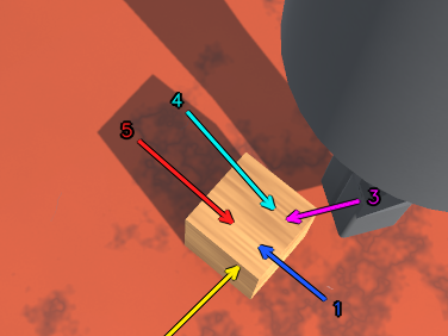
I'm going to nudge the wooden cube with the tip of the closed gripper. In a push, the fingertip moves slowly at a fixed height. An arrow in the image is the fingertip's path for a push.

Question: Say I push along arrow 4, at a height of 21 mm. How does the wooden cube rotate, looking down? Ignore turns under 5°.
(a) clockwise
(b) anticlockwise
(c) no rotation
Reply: a
